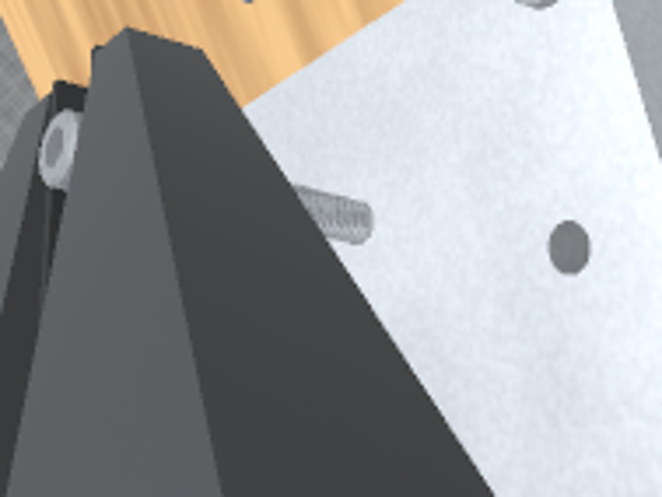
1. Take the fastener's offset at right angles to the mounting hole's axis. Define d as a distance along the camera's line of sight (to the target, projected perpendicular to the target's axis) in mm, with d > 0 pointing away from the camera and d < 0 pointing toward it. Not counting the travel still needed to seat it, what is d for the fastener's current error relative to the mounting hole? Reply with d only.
-0.9
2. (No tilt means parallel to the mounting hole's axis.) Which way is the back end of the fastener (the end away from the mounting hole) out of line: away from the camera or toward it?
Away from the camera
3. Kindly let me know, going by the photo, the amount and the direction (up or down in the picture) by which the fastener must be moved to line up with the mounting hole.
Up, 0.8 mm
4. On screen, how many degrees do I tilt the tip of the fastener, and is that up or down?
3°, up
